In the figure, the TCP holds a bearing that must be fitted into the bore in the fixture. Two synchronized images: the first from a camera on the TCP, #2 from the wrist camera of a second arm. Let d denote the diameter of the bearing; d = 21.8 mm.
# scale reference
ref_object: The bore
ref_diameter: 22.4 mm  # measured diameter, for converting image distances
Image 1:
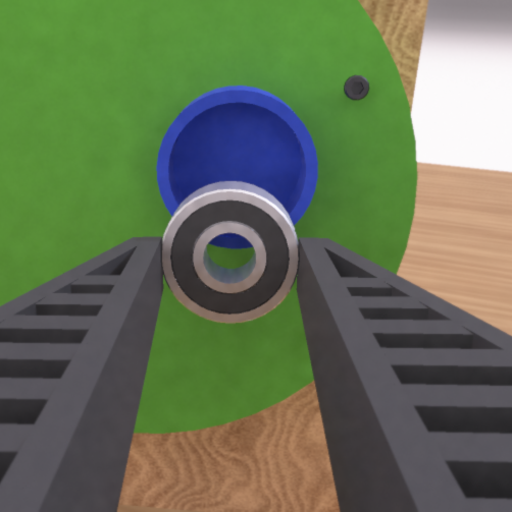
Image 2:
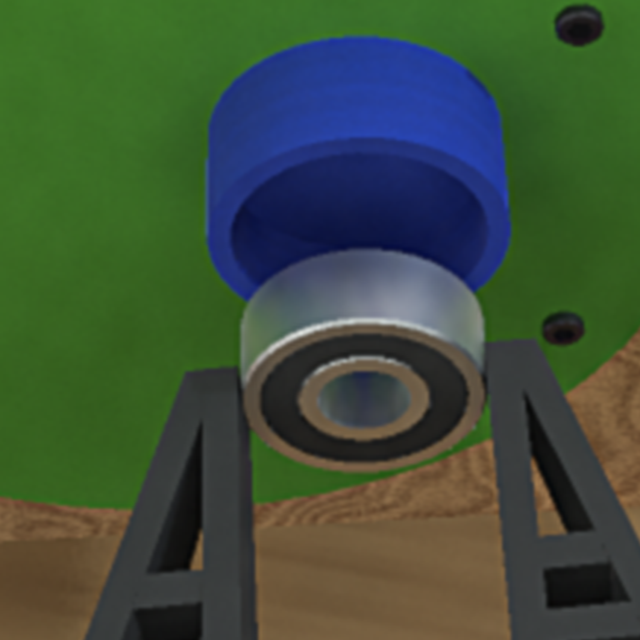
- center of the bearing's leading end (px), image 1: (230, 245)
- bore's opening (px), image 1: (236, 172)
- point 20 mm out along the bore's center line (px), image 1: (236, 200)
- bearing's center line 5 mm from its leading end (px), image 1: (230, 253)
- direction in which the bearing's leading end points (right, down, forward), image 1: [0.06, -0.24, 0.97]
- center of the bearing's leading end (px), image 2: (362, 329)
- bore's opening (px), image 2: (360, 237)
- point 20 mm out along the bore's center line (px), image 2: (368, 424)
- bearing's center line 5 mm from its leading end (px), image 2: (363, 372)
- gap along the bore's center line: 1 mm
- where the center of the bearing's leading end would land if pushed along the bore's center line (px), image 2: (362, 323)
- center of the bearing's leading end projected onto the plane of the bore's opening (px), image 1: (230, 244)
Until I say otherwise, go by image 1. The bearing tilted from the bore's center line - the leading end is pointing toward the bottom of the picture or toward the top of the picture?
down
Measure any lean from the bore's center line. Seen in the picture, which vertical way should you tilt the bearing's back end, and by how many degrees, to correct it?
Down, 3°
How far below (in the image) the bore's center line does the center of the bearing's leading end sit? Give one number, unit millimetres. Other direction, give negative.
12
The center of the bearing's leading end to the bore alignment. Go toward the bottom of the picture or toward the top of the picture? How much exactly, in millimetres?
12 mm up
